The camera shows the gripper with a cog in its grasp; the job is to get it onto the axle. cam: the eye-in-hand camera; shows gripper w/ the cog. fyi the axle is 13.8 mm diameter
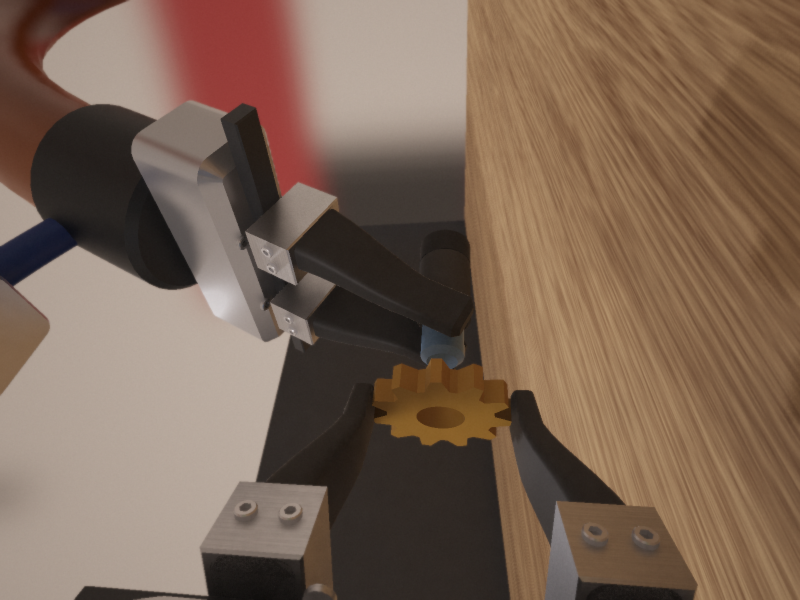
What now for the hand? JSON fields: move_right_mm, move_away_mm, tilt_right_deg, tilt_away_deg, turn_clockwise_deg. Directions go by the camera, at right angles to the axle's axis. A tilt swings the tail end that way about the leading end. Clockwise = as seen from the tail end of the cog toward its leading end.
{"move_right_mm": 0.0, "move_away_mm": 0.0, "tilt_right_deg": 0, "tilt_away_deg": 0, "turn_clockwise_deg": 0}
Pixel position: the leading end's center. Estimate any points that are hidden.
(441, 395)
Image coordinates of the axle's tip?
(442, 362)
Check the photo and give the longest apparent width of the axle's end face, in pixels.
31
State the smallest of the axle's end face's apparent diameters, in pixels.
17
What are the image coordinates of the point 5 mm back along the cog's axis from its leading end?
(440, 410)
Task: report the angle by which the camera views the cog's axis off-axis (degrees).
62
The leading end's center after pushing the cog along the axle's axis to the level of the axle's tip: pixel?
(442, 362)
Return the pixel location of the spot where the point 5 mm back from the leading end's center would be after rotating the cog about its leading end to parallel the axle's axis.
(440, 410)
